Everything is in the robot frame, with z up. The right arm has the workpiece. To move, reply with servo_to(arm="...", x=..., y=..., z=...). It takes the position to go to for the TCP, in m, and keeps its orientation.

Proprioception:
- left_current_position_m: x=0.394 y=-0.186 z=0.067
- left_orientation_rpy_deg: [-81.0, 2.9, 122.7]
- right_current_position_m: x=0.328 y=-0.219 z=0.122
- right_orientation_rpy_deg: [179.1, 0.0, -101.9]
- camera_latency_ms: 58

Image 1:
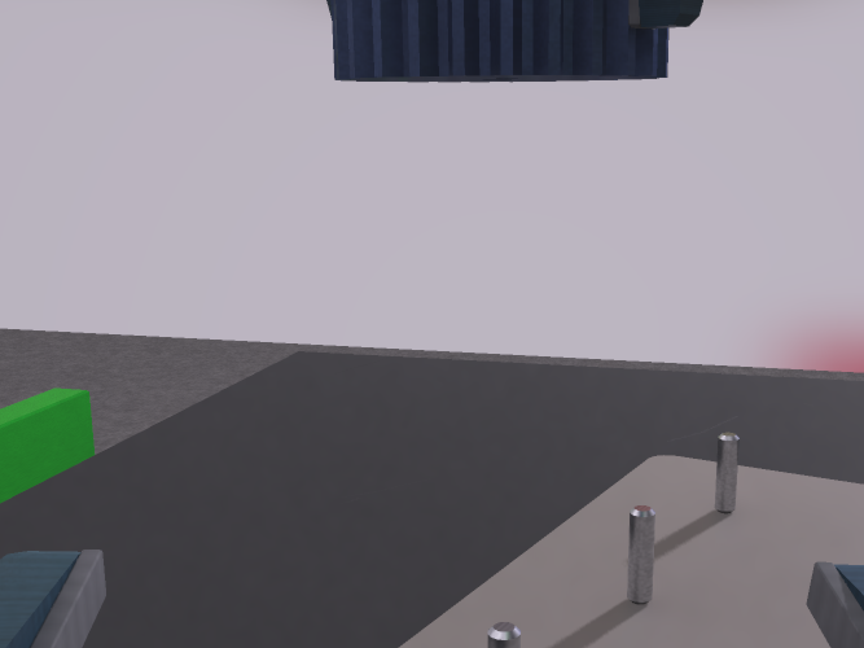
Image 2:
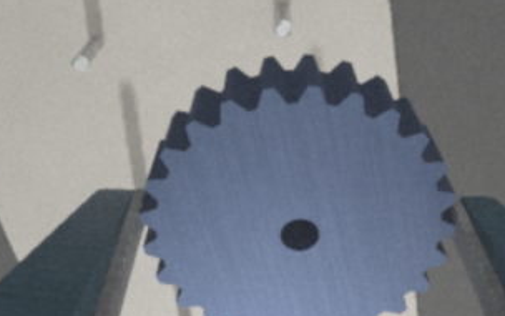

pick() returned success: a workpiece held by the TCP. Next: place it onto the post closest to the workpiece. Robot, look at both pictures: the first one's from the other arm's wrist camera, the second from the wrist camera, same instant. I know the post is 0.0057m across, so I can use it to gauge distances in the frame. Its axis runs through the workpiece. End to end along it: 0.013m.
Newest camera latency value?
58 ms

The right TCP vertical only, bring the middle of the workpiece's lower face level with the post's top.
servo_to(arm="right", x=0.328, y=-0.219, z=0.032)
